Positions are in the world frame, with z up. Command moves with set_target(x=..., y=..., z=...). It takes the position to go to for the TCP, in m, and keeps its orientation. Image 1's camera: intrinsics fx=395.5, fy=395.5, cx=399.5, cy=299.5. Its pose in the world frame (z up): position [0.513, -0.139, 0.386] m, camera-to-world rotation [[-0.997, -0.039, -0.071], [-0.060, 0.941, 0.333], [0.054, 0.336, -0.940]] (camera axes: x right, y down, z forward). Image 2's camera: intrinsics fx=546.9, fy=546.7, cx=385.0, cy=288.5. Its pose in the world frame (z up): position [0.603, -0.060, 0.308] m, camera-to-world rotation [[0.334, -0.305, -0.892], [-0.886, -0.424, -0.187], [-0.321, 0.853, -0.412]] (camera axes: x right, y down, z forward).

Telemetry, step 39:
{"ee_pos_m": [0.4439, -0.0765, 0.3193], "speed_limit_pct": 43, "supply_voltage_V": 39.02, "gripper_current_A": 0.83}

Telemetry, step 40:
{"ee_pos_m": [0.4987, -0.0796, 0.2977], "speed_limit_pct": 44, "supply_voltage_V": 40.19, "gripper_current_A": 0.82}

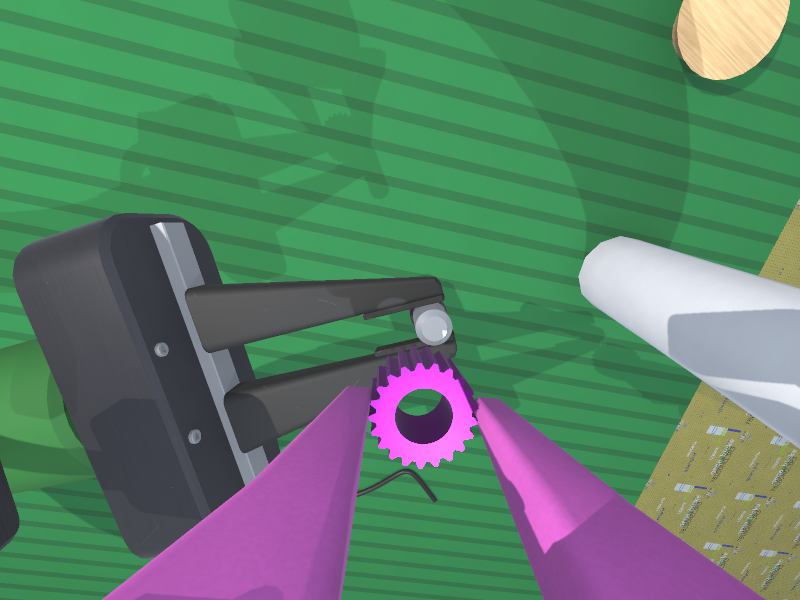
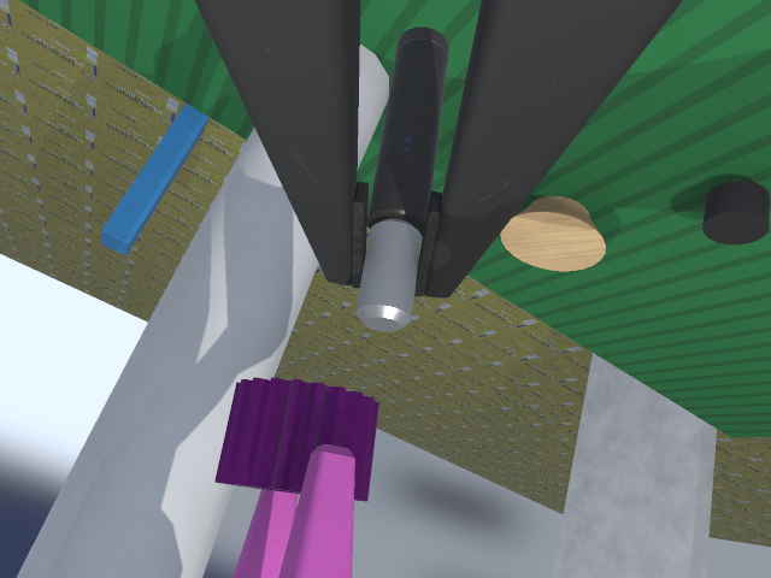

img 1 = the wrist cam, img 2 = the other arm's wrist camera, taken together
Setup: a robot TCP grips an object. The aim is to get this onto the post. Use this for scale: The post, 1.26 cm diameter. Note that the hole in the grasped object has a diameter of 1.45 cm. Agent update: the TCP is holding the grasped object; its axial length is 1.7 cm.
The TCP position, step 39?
[0.4439, -0.0765, 0.3193]
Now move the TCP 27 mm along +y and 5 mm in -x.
set_target(x=0.4937, y=-0.0526, z=0.2977)
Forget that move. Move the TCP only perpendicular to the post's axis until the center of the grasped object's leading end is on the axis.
set_target(x=0.4927, y=-0.0937, z=0.2954)
